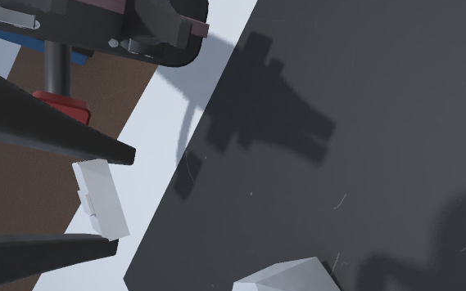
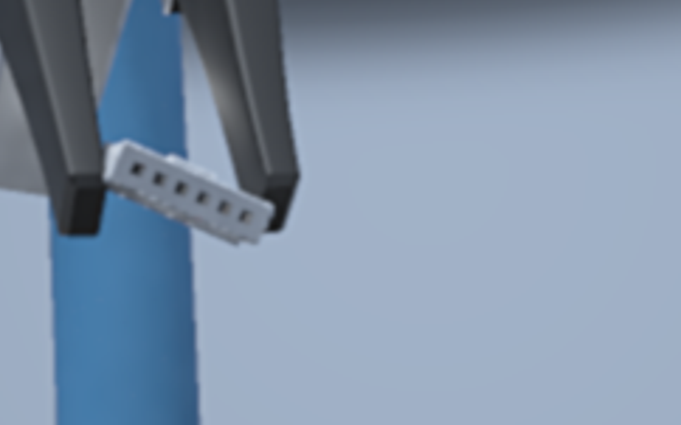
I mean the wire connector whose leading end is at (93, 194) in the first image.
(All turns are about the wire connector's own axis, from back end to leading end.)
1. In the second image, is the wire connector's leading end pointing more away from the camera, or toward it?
toward
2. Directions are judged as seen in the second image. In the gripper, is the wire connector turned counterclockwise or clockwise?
clockwise
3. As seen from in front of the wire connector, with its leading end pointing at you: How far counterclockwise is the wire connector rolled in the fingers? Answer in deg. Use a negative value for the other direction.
-24
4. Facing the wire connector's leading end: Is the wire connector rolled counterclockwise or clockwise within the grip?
clockwise
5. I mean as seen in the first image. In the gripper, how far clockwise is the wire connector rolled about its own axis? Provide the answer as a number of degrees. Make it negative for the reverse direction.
-24
